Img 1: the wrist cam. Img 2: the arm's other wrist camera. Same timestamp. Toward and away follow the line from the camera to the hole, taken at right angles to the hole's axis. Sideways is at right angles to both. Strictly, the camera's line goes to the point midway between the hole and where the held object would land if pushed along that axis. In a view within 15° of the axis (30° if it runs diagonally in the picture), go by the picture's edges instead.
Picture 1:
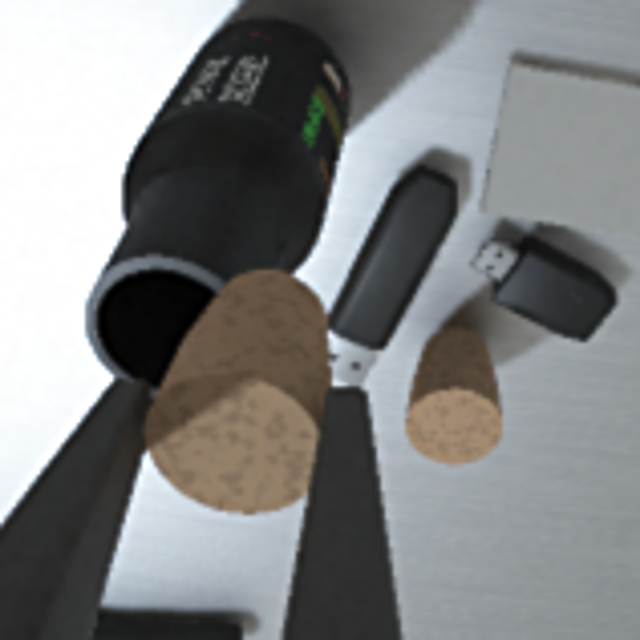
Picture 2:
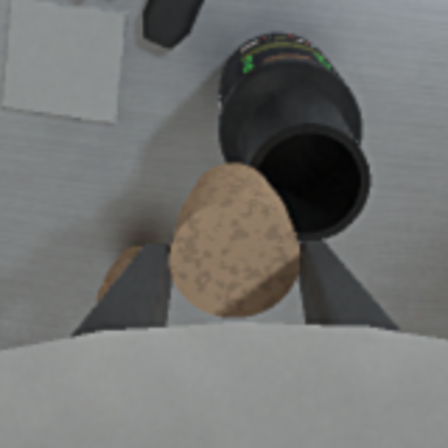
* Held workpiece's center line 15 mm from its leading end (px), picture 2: (233, 233)
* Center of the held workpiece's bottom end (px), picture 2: (231, 201)
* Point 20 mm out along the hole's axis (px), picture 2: (322, 226)
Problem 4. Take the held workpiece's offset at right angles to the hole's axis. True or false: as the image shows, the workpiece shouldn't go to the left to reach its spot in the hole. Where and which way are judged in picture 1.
False
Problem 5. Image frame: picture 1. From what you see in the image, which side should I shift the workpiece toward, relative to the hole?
The left
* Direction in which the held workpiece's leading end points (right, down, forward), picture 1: [0.06, -0.48, 0.87]
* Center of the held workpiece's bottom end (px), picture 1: (270, 319)
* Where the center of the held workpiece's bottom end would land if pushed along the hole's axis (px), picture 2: (231, 200)
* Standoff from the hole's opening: 0.2 mm
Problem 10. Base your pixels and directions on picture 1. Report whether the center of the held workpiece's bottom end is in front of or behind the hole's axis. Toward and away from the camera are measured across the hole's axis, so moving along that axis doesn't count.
In front
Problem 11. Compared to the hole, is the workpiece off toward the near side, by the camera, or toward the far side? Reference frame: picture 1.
Toward the near side, 7.6 mm.
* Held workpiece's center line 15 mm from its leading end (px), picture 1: (250, 389)
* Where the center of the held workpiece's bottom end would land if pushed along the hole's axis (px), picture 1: (271, 318)
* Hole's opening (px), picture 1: (166, 332)
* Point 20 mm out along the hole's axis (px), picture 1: (128, 429)
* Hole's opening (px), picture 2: (308, 184)
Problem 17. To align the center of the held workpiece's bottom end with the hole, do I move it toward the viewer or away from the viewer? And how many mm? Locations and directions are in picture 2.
0.5 mm toward
